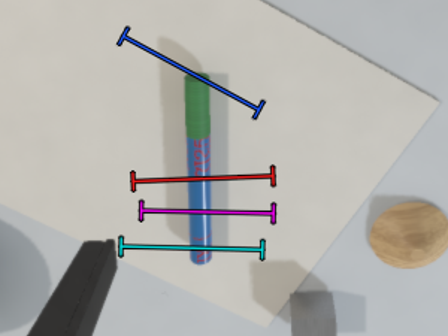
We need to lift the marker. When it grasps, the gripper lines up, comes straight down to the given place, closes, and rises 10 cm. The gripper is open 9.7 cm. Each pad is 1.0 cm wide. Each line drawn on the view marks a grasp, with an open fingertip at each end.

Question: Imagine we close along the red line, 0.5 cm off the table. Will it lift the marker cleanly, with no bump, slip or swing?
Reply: Yes.
